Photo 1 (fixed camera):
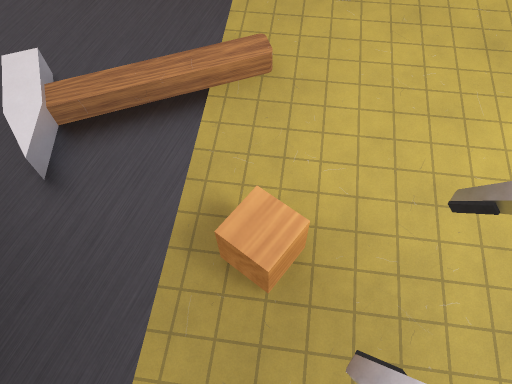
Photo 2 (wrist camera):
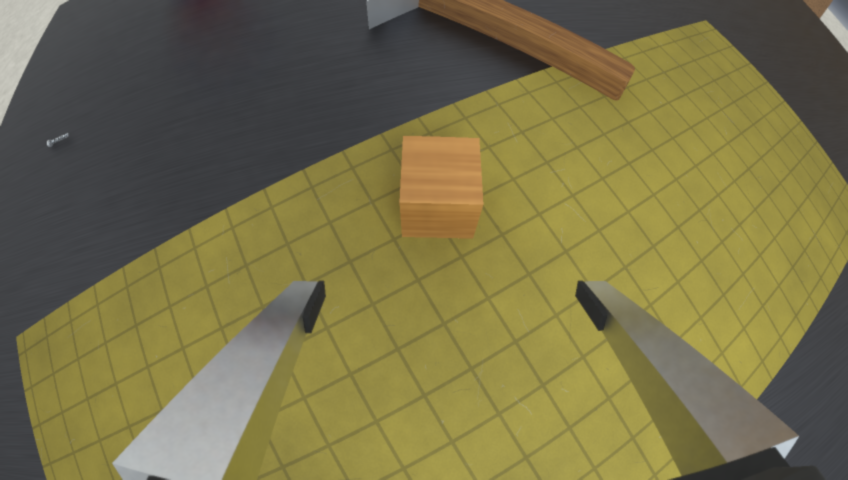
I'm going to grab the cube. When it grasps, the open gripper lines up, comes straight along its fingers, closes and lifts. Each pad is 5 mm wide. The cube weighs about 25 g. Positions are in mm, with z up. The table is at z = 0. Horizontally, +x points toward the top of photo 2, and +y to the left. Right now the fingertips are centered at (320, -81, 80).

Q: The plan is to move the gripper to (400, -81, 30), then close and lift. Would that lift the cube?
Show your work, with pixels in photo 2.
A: Open fingertips: (364, 151) and (513, 153)
Their height above the table: 30 mm
Way in: clear.
The fingers overlap it by 9 mm from their tips.
Width at the pads: 34 mm
Once gripped, the pads press on it head-on.
Weight: about 25 g
Center of mass: (439, 188)
The pads can hold that.
Answer: Yes
